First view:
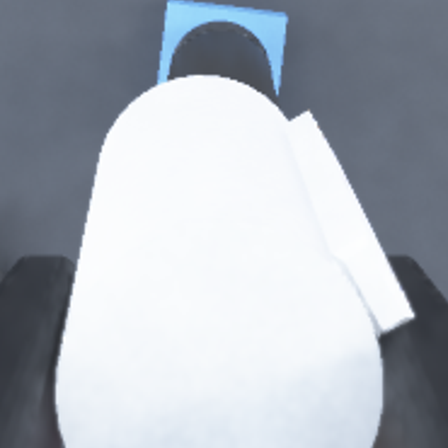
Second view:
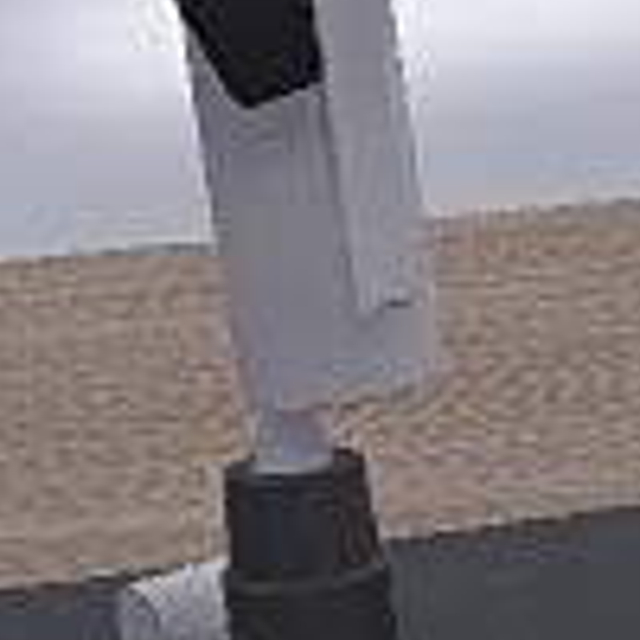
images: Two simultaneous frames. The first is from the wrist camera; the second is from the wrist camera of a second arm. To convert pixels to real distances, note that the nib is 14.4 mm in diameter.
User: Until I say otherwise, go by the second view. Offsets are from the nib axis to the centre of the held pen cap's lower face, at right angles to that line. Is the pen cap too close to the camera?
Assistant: No.
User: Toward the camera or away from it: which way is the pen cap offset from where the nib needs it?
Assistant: Away
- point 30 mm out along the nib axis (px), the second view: (245, 70)
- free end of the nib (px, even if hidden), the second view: (284, 398)
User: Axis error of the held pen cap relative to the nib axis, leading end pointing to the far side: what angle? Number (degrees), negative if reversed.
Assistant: 2
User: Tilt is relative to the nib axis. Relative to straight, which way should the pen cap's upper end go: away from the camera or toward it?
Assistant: Its upper end should go away from the camera.
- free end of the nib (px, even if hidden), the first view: (222, 237)
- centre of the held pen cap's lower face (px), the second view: (342, 382)
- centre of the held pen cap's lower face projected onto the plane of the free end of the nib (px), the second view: (343, 388)
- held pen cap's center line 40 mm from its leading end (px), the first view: (219, 373)
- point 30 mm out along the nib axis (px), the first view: (225, 372)
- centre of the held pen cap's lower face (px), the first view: (201, 180)
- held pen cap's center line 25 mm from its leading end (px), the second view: (302, 113)
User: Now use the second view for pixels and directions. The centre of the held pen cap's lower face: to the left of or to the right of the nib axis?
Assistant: right
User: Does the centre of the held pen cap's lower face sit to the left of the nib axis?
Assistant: no
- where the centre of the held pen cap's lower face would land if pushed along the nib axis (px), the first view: (201, 178)
